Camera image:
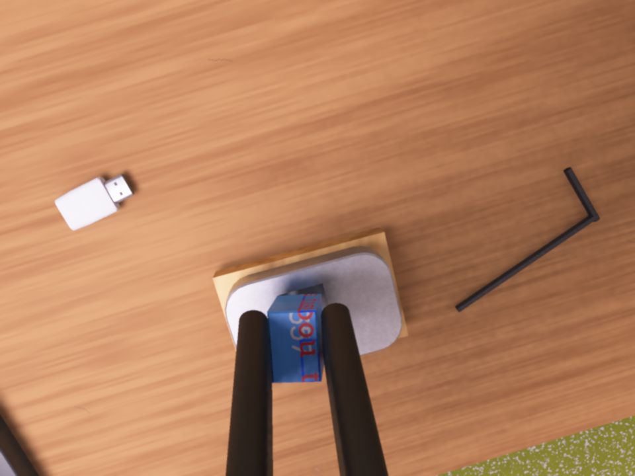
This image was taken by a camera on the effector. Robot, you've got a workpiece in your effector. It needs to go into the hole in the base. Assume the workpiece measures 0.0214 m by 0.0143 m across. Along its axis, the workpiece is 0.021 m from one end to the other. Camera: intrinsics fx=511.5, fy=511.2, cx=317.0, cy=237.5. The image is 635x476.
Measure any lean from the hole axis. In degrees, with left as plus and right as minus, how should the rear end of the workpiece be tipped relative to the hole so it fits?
-7°
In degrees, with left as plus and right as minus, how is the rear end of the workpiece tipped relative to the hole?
+7°
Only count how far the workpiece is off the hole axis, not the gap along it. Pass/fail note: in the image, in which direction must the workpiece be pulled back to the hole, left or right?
Right
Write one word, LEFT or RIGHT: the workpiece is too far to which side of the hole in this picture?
LEFT
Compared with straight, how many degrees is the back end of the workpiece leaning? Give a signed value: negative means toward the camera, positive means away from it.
-7°
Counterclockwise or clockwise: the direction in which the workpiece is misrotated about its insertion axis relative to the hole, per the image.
clockwise
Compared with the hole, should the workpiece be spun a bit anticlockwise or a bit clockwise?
anticlockwise
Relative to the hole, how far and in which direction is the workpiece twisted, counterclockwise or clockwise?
It's twisted 11° clockwise.
